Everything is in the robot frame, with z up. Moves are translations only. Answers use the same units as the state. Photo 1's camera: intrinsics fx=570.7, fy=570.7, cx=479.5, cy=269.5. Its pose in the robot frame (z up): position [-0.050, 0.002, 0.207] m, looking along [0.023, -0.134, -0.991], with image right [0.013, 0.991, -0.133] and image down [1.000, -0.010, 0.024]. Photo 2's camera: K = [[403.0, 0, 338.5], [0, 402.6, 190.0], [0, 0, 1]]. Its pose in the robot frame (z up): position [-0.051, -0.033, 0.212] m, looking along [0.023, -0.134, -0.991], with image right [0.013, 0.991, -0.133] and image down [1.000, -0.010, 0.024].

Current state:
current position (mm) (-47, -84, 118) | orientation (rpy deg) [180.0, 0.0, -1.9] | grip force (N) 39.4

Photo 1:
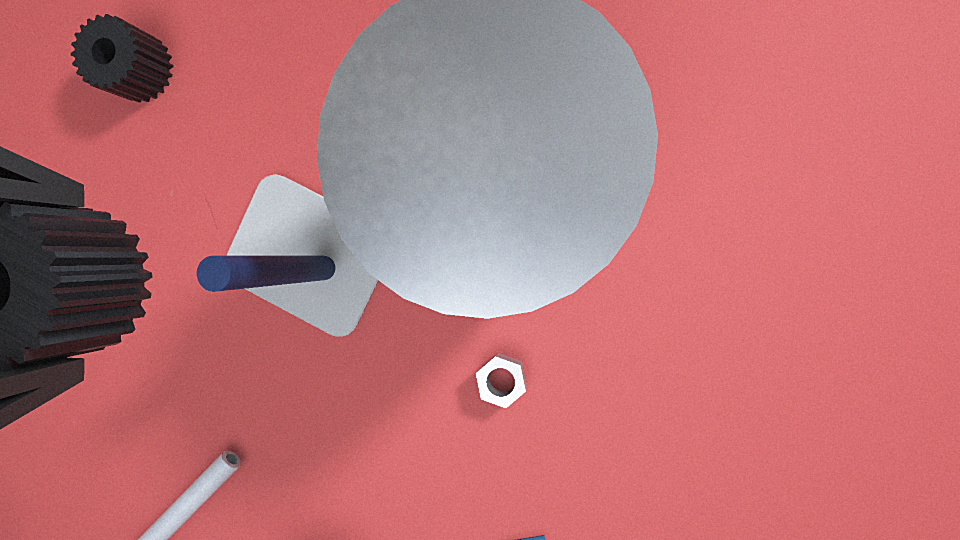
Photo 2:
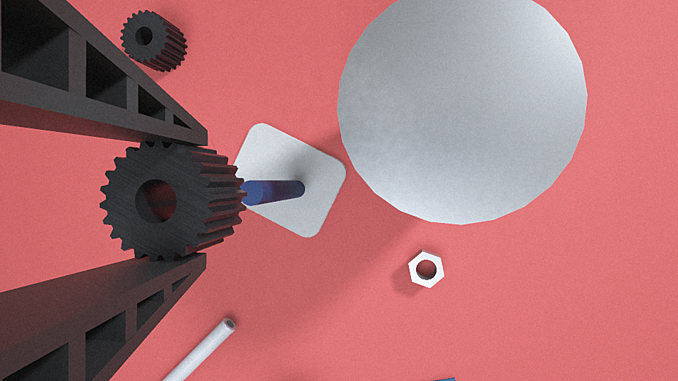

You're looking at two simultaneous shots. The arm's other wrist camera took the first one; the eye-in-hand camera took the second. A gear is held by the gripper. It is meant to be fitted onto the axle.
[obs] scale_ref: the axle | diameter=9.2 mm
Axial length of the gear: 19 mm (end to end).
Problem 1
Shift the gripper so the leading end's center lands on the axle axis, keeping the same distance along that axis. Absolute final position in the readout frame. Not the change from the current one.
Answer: (-47, -84, 118)
